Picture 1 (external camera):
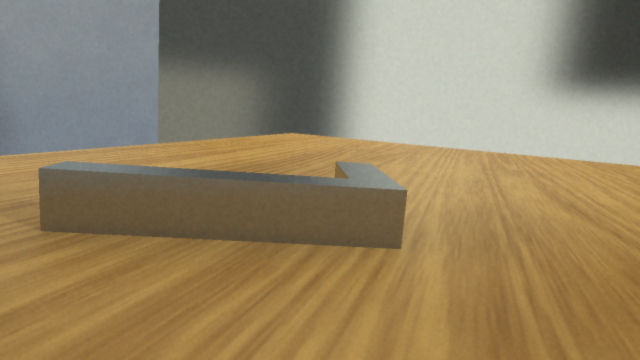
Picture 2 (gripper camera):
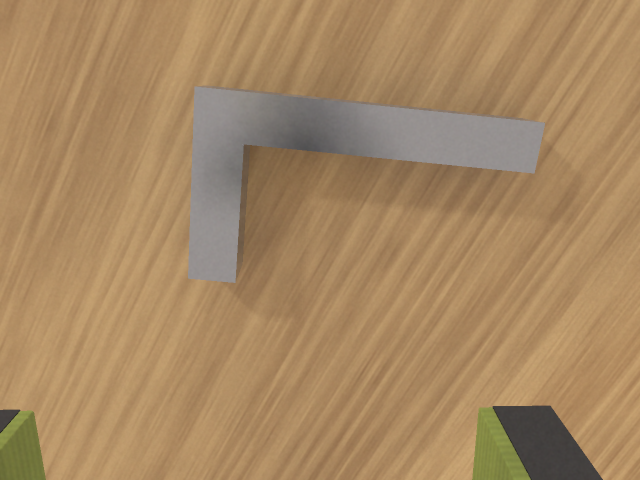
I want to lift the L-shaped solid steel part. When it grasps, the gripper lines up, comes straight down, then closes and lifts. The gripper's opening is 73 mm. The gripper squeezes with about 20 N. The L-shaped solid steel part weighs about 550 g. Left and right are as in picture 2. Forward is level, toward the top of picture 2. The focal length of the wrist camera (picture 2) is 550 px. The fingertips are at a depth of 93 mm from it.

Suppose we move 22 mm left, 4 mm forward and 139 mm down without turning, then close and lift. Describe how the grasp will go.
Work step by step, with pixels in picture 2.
Open fingertips: (148, 221) and (327, 220)
Their height above the table: 2 mm
Way in: clear.
The fingers overlap it by 19 mm from their tips.
Width at the pads: 19 mm
Once gripped, the pads press on it head-on.
Weight: about 550 g
Center of mass: (320, 152), 50 mm horizontally from the middle of where it's gripped
The pads can hold that.
Answer: It's held firmly, and lifts cleanly.

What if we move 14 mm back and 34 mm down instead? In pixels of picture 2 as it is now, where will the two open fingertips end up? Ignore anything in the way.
(120, 409) and (429, 406)

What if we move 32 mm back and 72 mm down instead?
(167, 388) and (402, 387)
